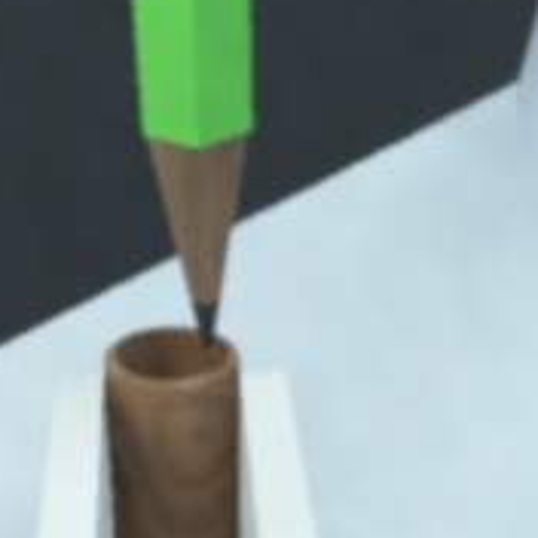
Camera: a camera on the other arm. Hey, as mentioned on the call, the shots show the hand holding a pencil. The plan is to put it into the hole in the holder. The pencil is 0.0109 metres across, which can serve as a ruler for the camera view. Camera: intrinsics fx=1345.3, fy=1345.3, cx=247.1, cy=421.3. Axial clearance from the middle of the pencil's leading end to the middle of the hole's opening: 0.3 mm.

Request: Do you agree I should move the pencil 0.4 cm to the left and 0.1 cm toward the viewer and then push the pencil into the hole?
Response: Not yet. Swing the pencil's back end 12° away from the viewer, pivoting on its leading end. Then make that move, and slide it straight in.
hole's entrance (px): (171, 353)
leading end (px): (207, 345)
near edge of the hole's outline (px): (171, 379)
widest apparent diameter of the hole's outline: 112 px
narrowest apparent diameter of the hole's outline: 50 px
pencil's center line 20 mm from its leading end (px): (199, 174)
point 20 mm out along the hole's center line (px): (165, 162)
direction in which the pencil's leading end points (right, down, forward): [0.02, 0.75, 0.66]
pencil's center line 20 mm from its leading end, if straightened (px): (204, 155)
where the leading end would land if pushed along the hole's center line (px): (207, 348)
